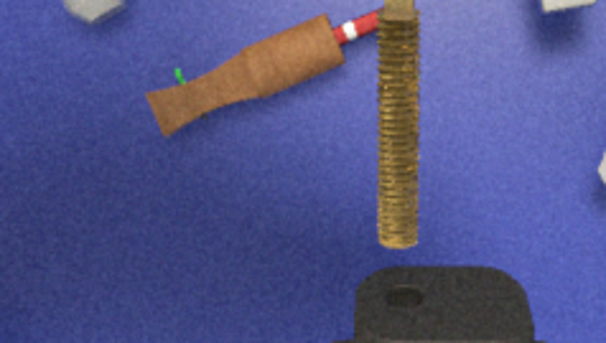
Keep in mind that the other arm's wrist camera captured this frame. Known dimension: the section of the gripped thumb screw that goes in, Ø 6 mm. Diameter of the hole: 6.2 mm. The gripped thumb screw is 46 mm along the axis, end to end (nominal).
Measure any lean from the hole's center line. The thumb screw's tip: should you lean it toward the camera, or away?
away

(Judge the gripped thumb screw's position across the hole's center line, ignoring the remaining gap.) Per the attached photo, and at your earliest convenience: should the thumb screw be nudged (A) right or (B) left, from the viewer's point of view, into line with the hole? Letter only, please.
A
